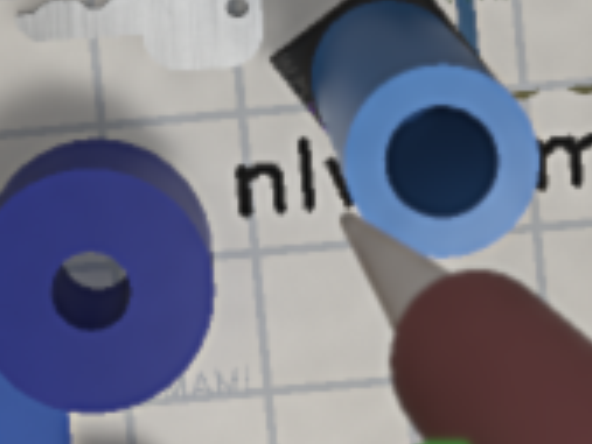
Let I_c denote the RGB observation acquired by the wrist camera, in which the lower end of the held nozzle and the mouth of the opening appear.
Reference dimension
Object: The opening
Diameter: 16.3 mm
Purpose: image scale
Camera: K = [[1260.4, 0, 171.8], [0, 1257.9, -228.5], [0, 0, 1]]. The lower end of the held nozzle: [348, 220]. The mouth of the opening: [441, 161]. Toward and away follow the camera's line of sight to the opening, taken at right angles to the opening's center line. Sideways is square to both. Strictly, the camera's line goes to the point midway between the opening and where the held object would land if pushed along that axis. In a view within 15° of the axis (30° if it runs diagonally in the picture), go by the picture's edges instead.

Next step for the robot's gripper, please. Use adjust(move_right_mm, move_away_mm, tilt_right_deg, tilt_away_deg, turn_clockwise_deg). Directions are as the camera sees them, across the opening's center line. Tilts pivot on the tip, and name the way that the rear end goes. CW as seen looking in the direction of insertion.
adjust(14.5, 7.9, -9, 2, 0)
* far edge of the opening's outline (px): [466, 212]
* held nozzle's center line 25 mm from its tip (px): [407, 285]
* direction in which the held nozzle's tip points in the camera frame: [-0.11, 0.08, 0.99]
